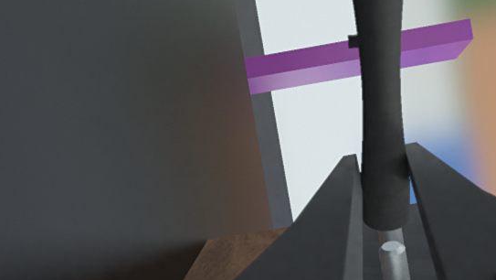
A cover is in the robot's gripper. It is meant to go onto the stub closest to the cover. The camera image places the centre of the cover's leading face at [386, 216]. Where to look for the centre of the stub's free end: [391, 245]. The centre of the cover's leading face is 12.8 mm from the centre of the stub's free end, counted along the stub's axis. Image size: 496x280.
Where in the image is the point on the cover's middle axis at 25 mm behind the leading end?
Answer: [383, 154]
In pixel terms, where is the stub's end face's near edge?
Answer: [391, 250]
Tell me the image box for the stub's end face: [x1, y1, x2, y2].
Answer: [381, 241, 400, 250]
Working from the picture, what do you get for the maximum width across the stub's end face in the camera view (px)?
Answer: 19
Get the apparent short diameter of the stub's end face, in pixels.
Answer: 9
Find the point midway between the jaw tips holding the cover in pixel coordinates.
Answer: [382, 162]
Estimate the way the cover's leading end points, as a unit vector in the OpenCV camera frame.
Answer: [0.05, 0.86, 0.51]
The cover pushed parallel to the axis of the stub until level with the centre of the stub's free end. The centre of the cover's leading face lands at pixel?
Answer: [391, 248]
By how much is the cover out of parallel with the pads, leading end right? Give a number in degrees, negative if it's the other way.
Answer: -7.7
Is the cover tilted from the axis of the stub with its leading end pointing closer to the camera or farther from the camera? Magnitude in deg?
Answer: 11.2° farther
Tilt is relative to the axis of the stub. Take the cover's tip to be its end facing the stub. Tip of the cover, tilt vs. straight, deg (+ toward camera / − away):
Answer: -11.2°
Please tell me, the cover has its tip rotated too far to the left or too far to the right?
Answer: Too far to the left.
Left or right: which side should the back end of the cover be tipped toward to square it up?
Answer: Left
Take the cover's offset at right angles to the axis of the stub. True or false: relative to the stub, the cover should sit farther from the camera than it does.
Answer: True
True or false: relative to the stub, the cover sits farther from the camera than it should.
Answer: False
